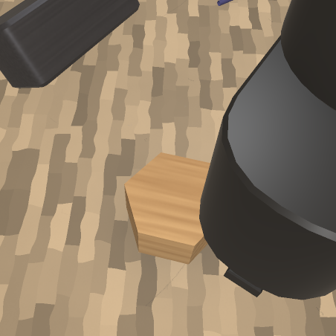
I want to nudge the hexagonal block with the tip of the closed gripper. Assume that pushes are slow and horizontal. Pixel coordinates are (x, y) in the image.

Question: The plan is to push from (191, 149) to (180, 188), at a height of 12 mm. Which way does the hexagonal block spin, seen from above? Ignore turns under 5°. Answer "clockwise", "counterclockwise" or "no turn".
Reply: no turn
